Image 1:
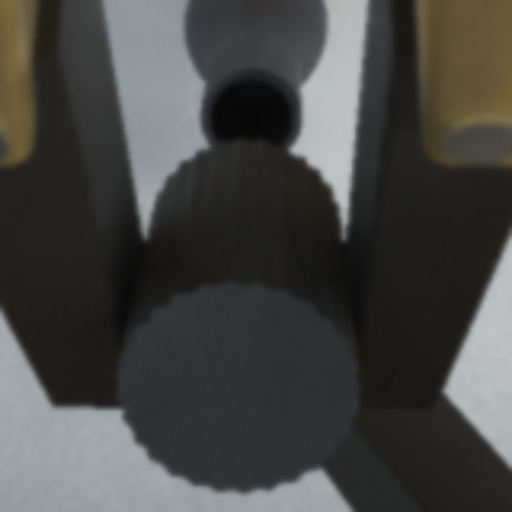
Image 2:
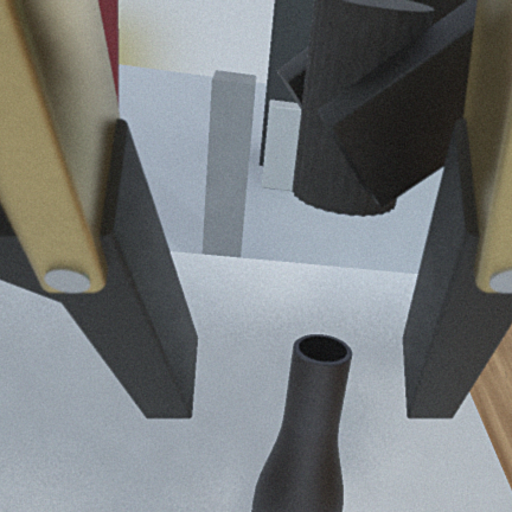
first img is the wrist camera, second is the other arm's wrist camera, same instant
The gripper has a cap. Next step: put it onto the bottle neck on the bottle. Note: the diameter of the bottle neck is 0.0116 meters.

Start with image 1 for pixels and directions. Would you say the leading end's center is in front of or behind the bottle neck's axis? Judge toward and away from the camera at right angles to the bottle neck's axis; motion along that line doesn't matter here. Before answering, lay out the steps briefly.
Image 1: leading end at (246, 230), bottle neck at (251, 119)
Image 2: leading end at (344, 196), bottle neck at (322, 348)
Let g be the gap along the axis, d the offset away from image 1's camera, and s the offset to the right in image 1
s ≈ 0.0 mm
In image 1 it looks 10.3 mm out along the axis: 0.32 g + 0.95 d = 10.3
In image 2 it looks 26.2 mm out along the axis: 0.86 g - 0.16 d - 0.49 s = 26.2
Solving: g = 30.6 mm, d = 0.5 mm
Answer: Behind
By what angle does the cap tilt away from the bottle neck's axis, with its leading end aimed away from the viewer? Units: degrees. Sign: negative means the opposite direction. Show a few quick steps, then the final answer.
Leading end at (246, 230)
30 mm back along its center line: (238, 388)
If it were straight, that would be at (239, 388)
The difference has a component of 0.1 px away from the viewer
At about 11.76 px/mm, that's 0.1 / 11.76 = 0.0 mm
Its tail end leans asin(0.0 / 30) = 0° that way
Answer: 0
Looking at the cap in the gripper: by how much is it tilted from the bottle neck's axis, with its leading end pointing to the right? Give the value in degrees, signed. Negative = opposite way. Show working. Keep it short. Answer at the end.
Leading end at (246, 230)
30 mm back along its center line: (238, 388)
If it were straight, that would be at (239, 388)
The difference has a component of 0.9 px to the left
At about 13.5 px/mm, that's 0.9 / 13.5 = 0.1 mm
Its tail end leans asin(0.1 / 30) = 0° that way
Answer: 0
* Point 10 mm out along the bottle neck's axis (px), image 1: (249, 148)
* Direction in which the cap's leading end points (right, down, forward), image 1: [0.00, -0.43, 0.90]
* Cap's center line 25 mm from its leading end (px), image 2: (368, 40)
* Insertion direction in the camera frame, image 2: [-0.13, 0.84, 0.52]
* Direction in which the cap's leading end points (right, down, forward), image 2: [-0.13, 0.85, 0.52]
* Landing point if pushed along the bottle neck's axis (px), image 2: (319, 348)
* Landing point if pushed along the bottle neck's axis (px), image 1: (251, 124)
